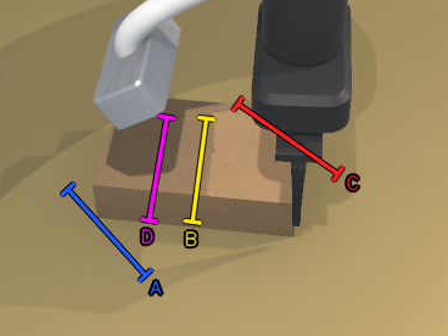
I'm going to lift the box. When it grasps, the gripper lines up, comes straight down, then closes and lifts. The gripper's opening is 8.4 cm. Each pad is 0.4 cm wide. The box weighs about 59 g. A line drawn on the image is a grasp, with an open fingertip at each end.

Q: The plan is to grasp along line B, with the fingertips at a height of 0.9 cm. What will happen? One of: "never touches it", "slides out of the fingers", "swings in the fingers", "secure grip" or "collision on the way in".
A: secure grip
